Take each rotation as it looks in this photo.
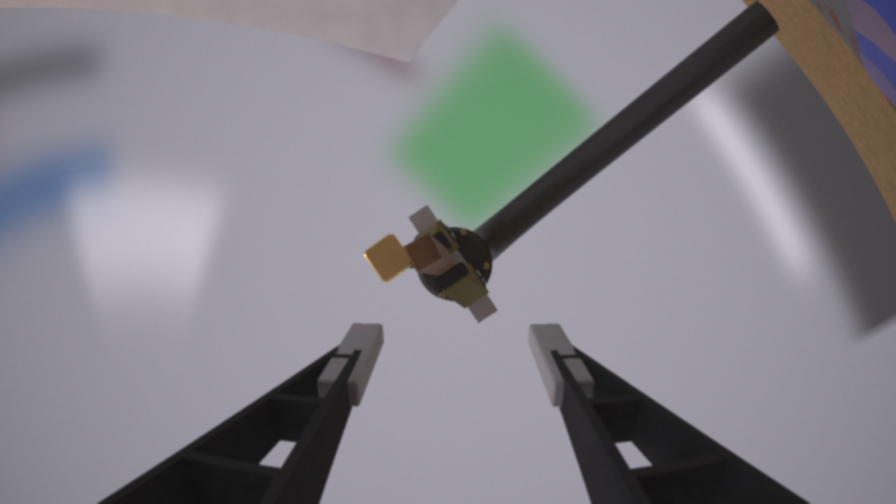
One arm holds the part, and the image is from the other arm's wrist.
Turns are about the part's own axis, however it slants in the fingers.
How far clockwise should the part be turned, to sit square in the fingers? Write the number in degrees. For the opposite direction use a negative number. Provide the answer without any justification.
-5
